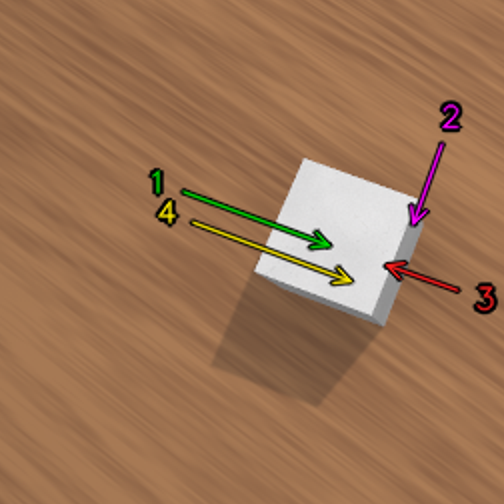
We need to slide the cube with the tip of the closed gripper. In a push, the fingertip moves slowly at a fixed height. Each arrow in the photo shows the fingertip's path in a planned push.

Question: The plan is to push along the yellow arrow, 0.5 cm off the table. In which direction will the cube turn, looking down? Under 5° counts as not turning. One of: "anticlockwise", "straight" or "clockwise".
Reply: anticlockwise
